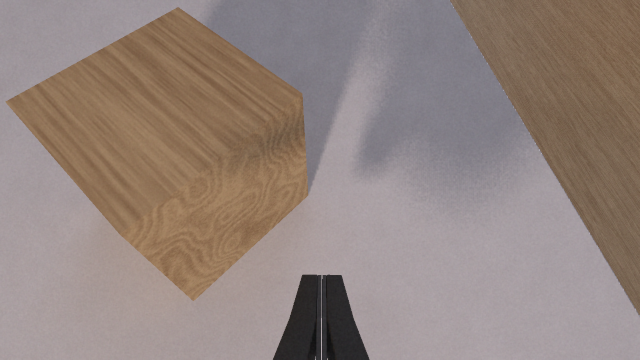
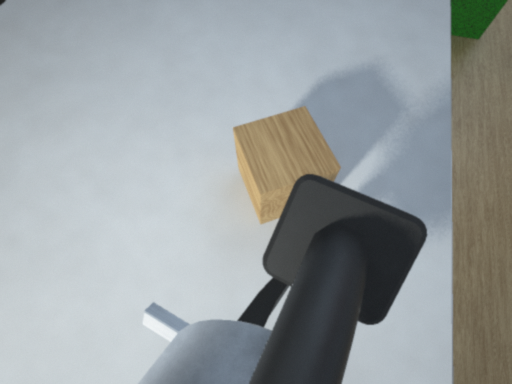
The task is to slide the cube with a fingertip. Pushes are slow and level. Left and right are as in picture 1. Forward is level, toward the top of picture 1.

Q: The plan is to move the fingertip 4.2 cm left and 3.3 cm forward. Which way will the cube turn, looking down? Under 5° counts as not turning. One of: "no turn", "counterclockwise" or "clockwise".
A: clockwise

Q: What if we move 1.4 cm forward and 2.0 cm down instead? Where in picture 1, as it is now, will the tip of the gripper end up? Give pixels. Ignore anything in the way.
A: [321, 267]

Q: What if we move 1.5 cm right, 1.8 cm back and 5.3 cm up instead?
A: [431, 316]

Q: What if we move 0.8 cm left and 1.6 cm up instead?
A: [286, 273]

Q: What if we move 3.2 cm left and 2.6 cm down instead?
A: [225, 312]

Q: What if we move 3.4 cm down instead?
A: [321, 317]

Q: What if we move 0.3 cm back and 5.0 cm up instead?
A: [319, 223]
